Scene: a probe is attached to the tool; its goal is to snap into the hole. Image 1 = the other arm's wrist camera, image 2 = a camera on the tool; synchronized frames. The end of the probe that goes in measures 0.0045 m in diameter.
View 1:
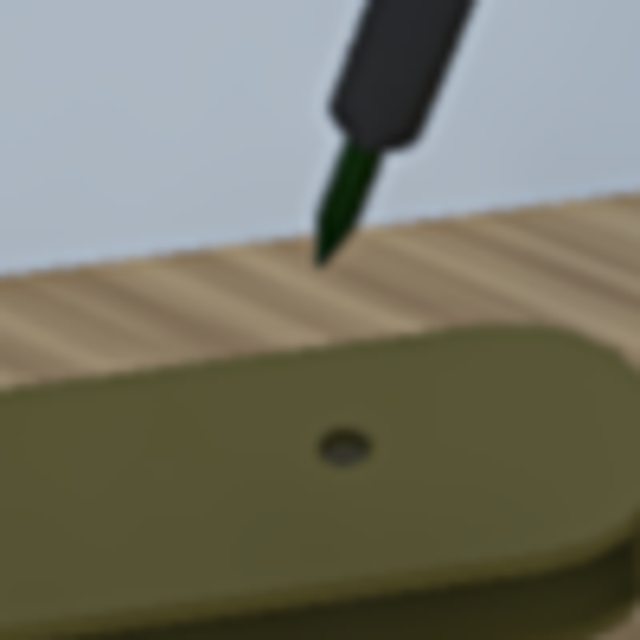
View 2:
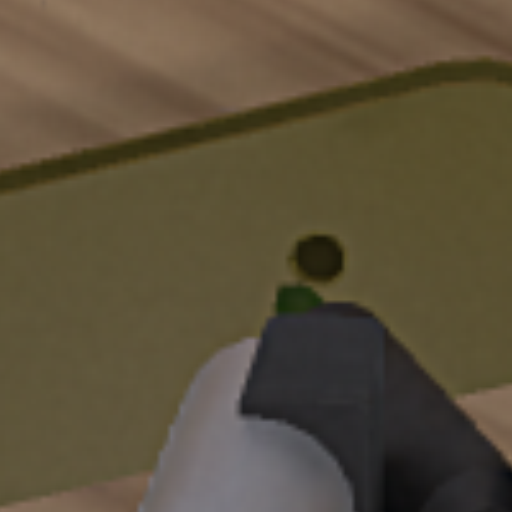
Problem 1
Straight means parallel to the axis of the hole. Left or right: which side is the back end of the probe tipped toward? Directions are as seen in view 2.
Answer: Right
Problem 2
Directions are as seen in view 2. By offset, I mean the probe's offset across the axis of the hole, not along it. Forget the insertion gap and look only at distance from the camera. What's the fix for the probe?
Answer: Move it away from the camera.
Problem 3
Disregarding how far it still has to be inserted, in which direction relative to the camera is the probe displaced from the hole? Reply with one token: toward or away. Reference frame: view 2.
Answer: toward
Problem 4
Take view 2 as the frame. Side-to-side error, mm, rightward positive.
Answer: -3 mm
